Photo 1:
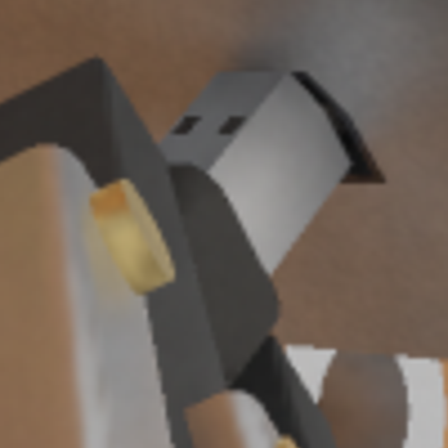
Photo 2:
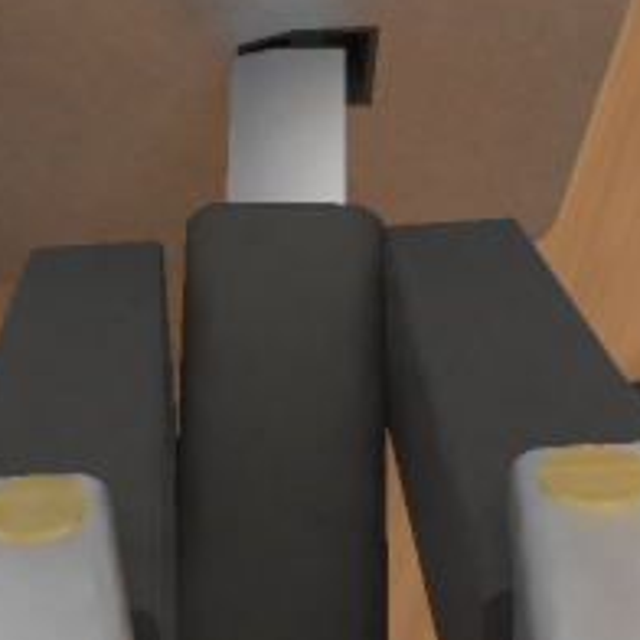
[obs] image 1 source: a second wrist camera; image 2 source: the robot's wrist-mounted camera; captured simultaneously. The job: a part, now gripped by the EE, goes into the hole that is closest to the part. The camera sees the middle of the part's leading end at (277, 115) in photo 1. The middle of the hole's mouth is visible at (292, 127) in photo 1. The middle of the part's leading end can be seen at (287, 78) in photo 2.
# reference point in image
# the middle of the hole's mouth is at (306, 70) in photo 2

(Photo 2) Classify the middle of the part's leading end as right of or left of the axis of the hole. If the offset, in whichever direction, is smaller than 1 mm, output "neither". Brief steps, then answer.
Leading end at (287, 78), hole at (306, 70)
Gap along the axis ≈ 0.3 mm
Pushed straight in, it lands at (287, 73)
Its miss has a component of 19.3 px left
Scale that way ≈ 15.13 px/mm
Offset = 19.3 / 15.13 = 1.3 mm
Final answer: Left
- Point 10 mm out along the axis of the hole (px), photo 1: (218, 235)
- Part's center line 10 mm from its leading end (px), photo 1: (199, 216)
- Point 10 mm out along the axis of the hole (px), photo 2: (313, 204)
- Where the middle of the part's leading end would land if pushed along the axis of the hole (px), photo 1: (280, 112)
